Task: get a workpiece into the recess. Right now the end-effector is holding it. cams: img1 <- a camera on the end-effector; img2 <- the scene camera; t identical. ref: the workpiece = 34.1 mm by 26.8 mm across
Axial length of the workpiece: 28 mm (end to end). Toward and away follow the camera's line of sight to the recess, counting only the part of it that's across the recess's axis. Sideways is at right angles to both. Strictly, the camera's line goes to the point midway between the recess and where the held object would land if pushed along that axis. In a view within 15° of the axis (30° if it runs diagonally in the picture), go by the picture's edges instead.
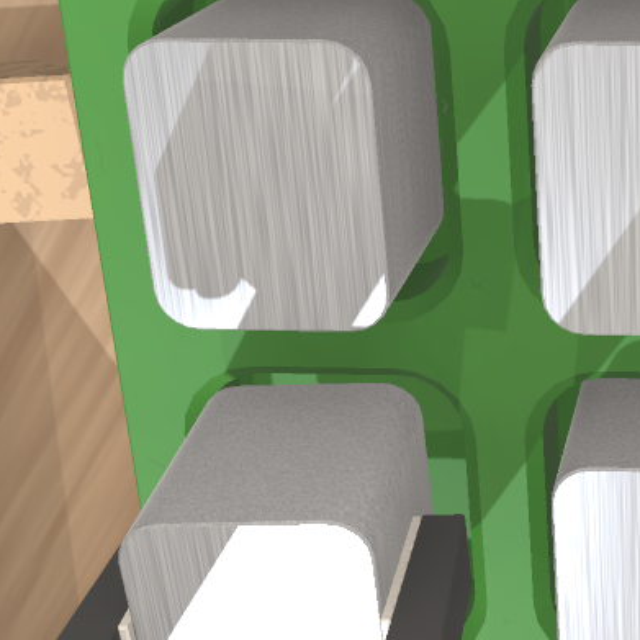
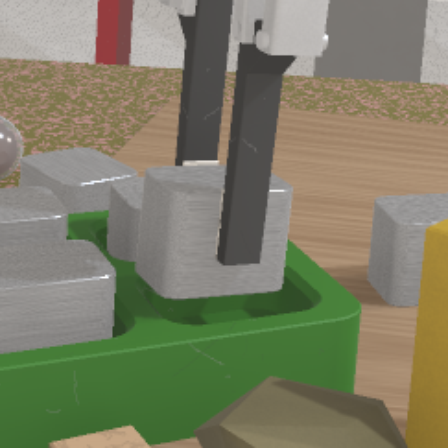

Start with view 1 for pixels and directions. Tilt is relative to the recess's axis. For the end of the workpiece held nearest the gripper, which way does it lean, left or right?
right

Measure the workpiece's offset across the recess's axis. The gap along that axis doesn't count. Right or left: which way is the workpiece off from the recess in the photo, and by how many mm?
Left, 2.7 mm

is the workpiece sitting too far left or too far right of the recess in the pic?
too far left

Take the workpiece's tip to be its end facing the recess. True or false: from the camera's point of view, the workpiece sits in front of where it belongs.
True
